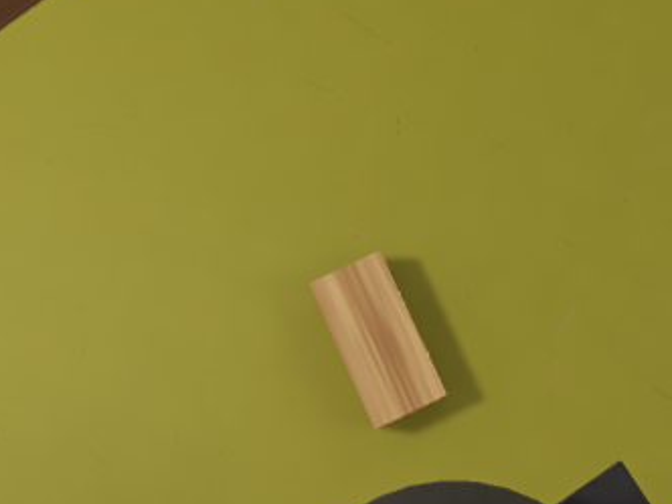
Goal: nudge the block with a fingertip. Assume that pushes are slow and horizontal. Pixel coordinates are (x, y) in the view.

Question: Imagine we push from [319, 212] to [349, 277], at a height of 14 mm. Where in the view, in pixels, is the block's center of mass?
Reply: [379, 340]

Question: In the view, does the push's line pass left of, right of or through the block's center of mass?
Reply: Through it

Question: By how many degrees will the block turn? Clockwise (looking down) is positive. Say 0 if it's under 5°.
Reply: 0
